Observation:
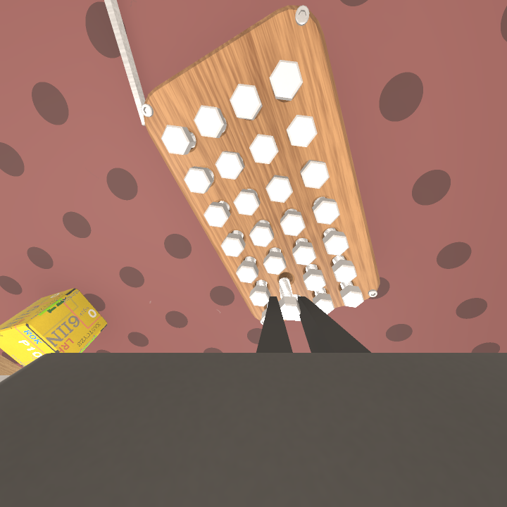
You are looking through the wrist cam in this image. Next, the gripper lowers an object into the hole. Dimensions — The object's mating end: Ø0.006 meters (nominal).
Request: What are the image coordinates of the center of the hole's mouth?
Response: (285, 279)

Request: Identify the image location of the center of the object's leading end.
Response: (284, 281)

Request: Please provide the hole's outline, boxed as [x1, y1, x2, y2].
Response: [278, 273, 293, 284]

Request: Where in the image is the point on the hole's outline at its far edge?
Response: (286, 284)

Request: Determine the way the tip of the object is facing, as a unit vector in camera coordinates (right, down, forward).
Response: [0.00, -0.46, 0.89]

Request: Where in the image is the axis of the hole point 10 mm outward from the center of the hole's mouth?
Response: (286, 290)

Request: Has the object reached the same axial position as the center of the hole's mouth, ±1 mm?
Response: Yes

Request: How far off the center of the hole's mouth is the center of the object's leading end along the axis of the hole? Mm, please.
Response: 0.4 mm

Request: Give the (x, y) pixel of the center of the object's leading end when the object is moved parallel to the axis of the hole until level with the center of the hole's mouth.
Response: (284, 281)

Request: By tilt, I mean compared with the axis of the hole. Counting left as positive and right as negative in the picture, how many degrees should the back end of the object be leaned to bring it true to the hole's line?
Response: 5°

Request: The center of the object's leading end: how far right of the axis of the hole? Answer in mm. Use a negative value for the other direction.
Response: -1.0
